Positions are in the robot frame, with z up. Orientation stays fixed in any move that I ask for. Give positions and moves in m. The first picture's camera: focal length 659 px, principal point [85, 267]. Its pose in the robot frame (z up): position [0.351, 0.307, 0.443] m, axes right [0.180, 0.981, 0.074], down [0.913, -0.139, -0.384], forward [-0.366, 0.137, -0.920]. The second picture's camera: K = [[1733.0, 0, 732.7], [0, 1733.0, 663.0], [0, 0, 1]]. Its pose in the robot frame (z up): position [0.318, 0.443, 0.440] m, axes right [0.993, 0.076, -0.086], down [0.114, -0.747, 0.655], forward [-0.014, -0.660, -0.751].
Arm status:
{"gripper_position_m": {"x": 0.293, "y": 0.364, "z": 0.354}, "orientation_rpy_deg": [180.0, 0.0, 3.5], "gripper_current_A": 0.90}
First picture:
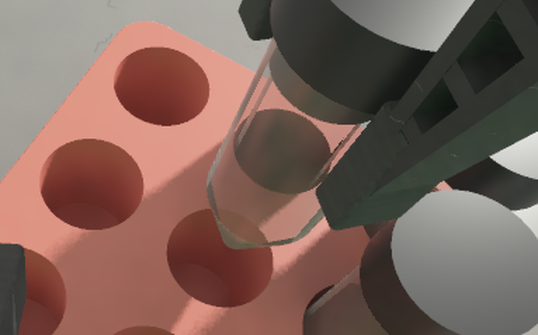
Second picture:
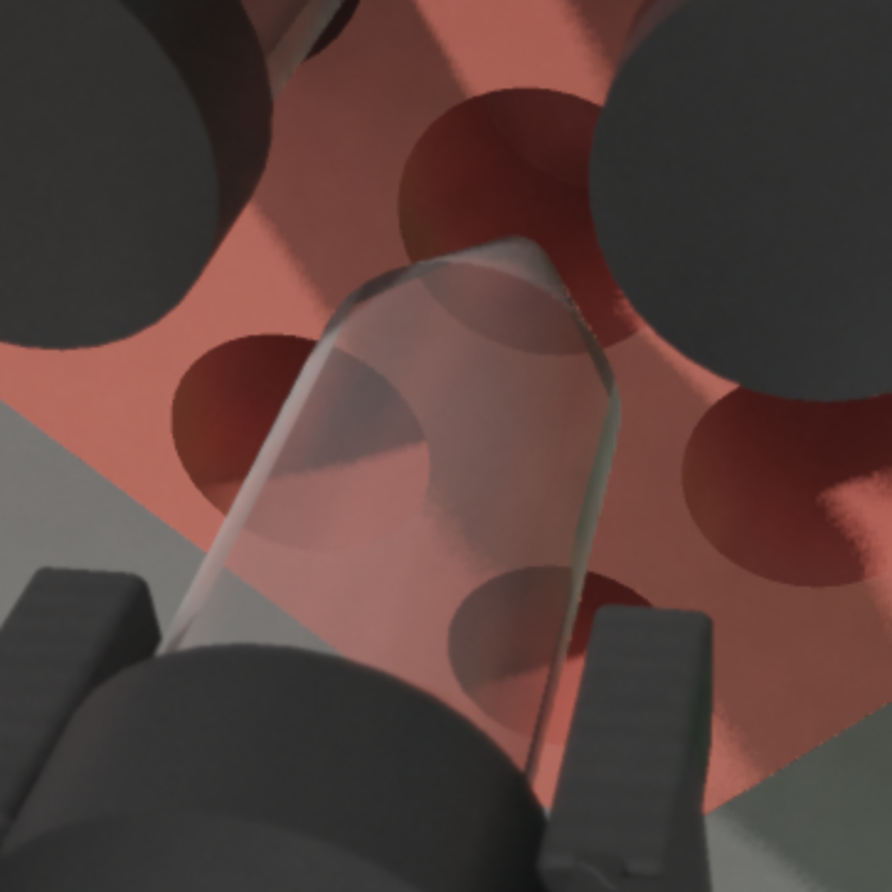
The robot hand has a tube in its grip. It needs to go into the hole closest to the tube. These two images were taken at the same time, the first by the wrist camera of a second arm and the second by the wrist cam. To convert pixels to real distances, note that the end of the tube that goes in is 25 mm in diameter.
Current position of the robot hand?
{"x": 0.293, "y": 0.364, "z": 0.354}
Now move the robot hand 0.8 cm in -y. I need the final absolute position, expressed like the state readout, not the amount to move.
{"x": 0.293, "y": 0.356, "z": 0.354}
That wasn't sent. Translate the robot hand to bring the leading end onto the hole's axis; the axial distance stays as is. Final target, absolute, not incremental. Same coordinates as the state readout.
{"x": 0.294, "y": 0.363, "z": 0.354}
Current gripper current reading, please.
0.90 A
